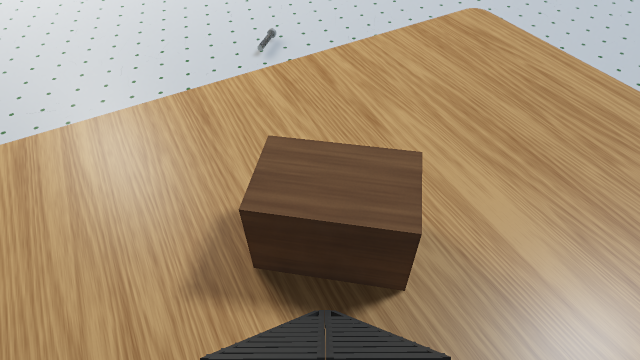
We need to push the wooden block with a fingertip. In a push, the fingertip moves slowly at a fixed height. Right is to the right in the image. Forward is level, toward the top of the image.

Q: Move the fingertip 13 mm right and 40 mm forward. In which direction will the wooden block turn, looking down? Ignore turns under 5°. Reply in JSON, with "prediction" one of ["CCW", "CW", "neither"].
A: {"prediction": "CCW"}
